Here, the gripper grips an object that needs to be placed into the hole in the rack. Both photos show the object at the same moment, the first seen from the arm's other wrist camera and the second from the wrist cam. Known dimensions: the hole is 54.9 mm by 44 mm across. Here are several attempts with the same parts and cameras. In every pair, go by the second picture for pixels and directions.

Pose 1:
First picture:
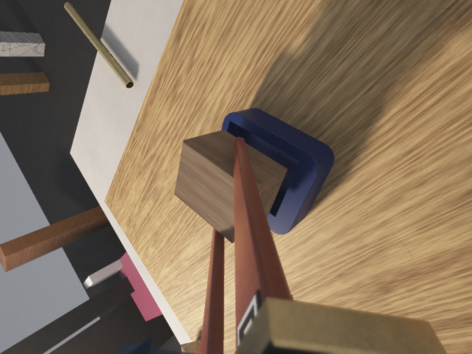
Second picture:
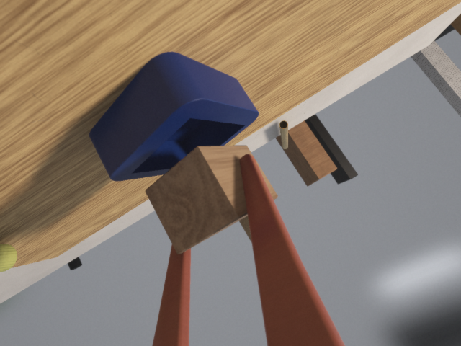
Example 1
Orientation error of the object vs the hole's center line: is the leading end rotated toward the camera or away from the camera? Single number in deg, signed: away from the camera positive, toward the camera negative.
-0.5
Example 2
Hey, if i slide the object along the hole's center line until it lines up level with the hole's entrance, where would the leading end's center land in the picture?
[189, 148]
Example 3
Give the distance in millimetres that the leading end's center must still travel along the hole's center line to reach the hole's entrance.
11 mm

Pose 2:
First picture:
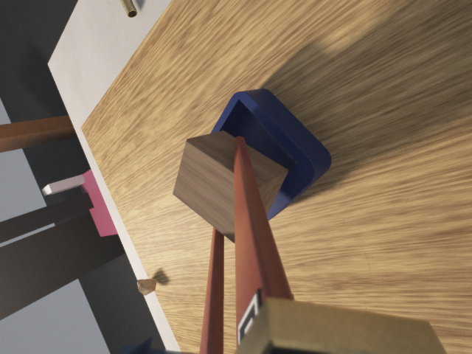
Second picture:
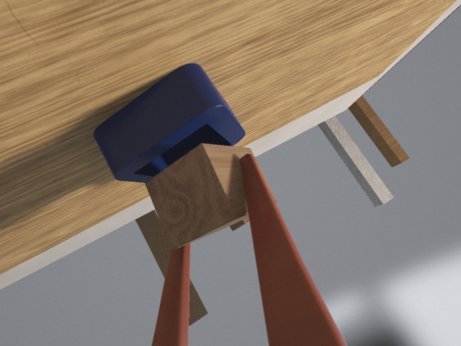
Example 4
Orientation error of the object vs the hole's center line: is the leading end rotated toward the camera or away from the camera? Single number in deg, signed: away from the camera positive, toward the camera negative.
0.3
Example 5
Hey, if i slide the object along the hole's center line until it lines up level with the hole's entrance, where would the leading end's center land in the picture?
[192, 148]
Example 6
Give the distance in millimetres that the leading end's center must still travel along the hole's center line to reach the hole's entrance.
10 mm

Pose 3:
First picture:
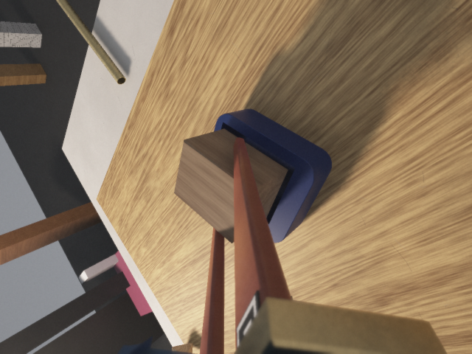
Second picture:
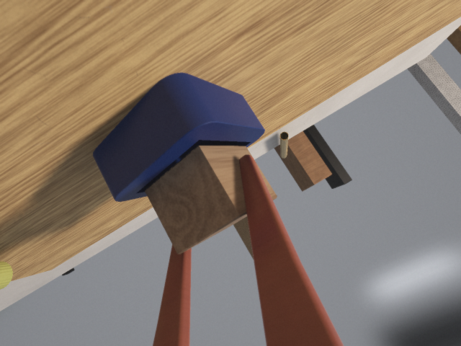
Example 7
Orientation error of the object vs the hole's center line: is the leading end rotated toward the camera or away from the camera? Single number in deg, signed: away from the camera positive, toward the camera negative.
0.0
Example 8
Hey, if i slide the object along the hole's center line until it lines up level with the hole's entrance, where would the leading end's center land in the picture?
[199, 165]
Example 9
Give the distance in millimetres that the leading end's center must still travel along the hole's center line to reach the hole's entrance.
0 mm
